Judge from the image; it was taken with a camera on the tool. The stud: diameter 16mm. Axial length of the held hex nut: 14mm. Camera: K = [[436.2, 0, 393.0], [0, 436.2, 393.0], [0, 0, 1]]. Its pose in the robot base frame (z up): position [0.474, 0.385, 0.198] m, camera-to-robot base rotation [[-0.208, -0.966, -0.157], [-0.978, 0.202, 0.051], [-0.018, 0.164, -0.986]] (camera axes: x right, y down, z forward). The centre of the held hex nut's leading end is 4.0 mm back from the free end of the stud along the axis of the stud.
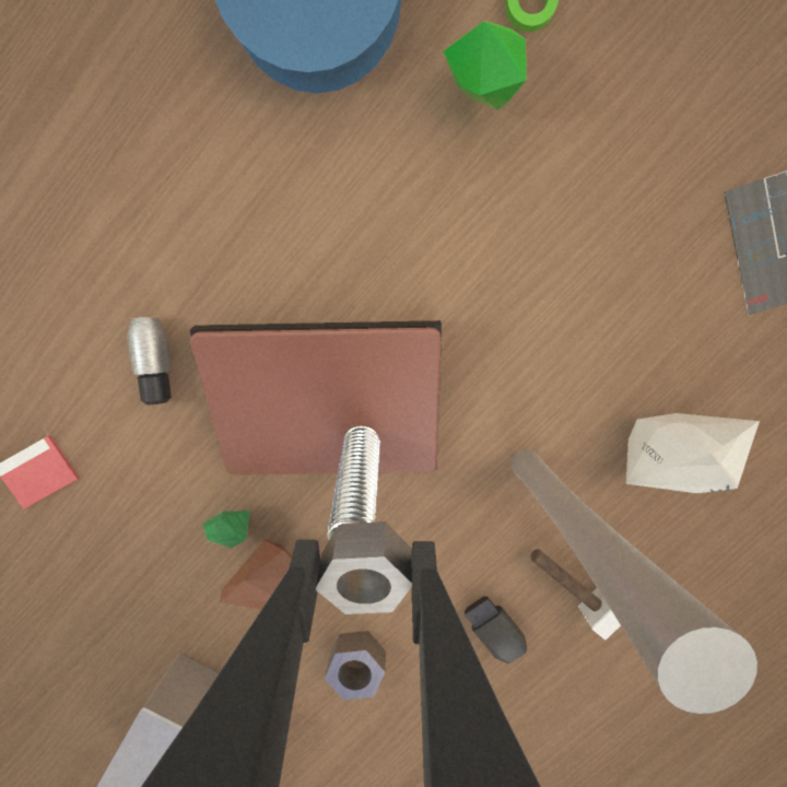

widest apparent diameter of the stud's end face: 43 px
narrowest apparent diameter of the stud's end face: 30 px
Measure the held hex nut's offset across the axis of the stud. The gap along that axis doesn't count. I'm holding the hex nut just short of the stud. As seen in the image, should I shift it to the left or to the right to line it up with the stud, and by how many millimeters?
To the left, 6 mm
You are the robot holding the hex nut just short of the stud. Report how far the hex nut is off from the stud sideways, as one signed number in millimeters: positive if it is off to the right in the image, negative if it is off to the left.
+6 mm
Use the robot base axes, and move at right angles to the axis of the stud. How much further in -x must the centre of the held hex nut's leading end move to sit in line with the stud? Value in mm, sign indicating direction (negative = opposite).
-2
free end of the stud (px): (349, 539)
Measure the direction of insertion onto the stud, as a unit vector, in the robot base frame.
[0.35, -0.07, -0.94]
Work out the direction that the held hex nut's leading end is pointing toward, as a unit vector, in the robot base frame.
[0.35, -0.07, -0.94]
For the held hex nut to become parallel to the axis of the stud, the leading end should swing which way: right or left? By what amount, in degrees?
0°
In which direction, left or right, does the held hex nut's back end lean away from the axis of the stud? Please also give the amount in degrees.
0°
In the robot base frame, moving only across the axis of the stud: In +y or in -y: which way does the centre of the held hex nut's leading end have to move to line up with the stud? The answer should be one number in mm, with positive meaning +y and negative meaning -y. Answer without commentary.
6
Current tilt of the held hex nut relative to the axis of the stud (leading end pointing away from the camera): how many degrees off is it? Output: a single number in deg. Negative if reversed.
0
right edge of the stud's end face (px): (371, 540)
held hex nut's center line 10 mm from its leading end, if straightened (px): (364, 576)
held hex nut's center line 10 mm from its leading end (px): (364, 576)
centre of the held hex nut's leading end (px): (366, 550)
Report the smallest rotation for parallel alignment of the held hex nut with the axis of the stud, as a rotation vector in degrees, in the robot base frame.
[0, 0, 0]
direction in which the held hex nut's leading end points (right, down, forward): [0.01, -0.50, 0.87]
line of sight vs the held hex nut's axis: 50°
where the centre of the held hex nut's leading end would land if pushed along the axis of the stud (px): (367, 540)
